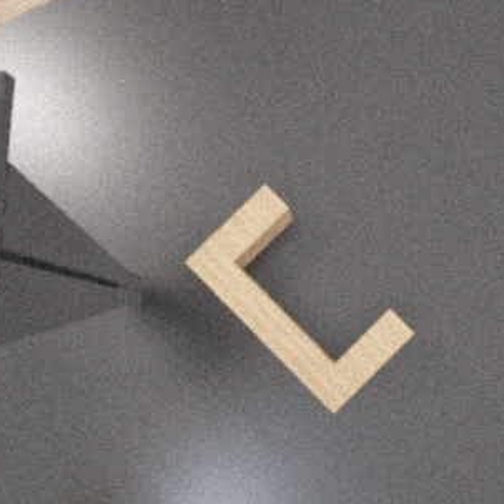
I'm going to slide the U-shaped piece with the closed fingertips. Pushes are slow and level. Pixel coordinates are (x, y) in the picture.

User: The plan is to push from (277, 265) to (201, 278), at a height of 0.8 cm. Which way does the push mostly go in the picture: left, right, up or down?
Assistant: left

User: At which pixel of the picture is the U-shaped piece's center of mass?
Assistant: (290, 309)

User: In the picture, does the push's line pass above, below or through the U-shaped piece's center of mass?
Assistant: Above it

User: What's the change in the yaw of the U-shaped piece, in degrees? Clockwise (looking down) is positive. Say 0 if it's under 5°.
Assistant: -28
